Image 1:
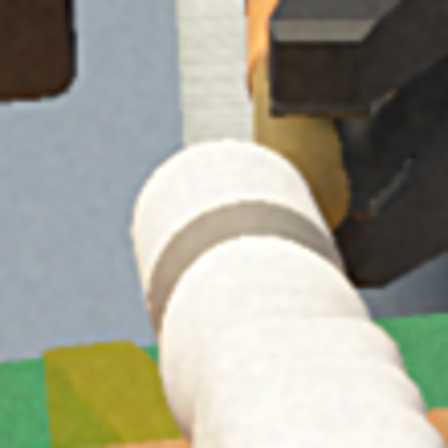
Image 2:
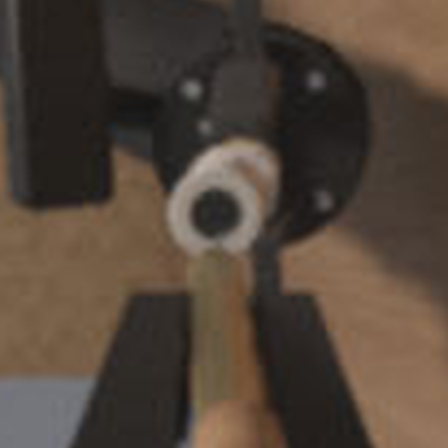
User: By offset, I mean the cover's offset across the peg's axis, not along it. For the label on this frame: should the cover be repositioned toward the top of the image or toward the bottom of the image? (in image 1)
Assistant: Top

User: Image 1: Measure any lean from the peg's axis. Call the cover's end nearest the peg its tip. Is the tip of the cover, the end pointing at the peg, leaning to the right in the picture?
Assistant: No

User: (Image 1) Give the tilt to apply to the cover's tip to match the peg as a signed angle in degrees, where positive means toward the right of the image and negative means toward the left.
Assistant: +7°

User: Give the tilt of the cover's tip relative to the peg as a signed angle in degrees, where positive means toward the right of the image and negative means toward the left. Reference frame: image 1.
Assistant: -7°

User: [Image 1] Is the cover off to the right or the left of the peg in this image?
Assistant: The left

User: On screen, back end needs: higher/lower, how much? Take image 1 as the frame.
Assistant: Higher, 6°

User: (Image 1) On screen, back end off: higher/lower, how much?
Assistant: Lower, 6°

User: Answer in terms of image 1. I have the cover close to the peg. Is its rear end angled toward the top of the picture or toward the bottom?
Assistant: Bottom
